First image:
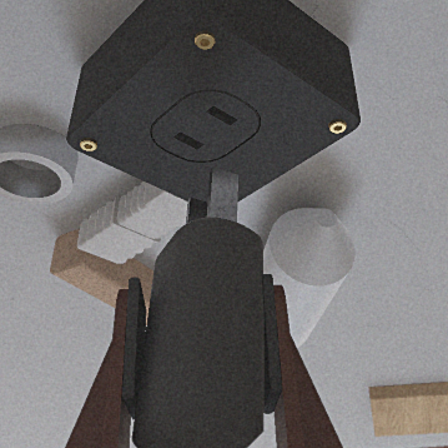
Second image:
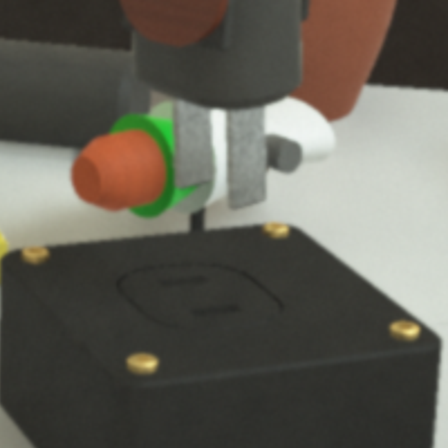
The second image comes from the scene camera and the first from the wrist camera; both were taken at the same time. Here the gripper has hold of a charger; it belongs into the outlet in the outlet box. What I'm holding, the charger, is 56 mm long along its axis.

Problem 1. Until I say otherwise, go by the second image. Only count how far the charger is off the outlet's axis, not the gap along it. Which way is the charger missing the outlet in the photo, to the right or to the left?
It's missing it to the right.

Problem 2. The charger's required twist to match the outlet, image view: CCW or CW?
CW

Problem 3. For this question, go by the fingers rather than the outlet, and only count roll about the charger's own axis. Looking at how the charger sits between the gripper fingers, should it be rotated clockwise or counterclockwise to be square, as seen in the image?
Counterclockwise

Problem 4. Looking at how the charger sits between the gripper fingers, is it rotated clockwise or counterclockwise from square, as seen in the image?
Clockwise

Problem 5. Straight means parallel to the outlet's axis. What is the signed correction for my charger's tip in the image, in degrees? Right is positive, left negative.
-4°

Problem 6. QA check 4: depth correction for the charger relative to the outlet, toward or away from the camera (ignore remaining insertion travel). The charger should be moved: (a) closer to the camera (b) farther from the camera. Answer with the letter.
a

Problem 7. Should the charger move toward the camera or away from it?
toward

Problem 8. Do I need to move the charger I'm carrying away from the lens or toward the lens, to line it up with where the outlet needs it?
I need to move it toward the lens.
